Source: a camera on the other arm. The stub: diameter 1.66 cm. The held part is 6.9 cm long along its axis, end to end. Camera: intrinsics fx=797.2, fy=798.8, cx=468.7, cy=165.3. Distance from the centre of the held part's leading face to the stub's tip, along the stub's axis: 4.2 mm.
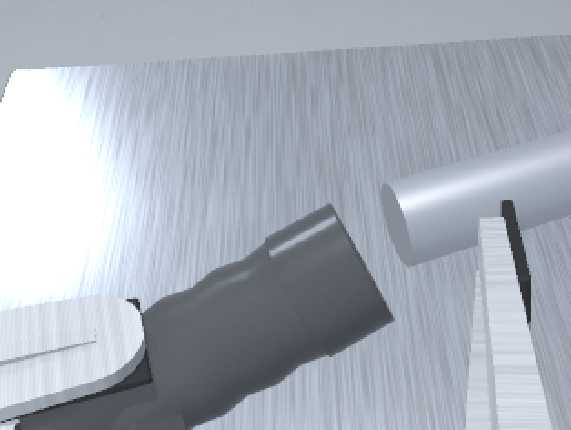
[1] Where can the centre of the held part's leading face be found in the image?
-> [362, 261]
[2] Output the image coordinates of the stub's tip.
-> [396, 225]
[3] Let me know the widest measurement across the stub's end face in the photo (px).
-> 88 px
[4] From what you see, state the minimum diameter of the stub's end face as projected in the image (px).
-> 19 px
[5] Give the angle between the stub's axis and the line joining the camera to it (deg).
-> 77.4°
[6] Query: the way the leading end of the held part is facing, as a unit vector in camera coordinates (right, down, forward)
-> [0.86, -0.48, 0.16]
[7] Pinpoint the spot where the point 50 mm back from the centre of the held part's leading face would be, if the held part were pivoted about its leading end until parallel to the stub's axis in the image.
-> [114, 339]
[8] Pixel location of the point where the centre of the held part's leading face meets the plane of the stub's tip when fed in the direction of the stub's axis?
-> [381, 255]
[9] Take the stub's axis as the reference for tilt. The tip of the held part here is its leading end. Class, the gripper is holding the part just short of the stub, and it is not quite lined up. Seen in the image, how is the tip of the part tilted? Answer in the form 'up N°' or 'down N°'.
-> up 12.2°
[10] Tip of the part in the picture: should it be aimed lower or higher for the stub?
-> lower
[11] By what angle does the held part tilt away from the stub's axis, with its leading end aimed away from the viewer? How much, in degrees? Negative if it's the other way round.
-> -10.4
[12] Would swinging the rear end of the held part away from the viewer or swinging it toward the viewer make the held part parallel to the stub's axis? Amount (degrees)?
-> toward, 10.4°
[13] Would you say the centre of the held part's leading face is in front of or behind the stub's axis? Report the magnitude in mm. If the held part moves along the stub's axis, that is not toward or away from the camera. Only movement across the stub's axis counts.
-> behind, 22.1 mm
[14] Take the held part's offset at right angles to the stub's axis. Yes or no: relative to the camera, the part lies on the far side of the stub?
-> Yes
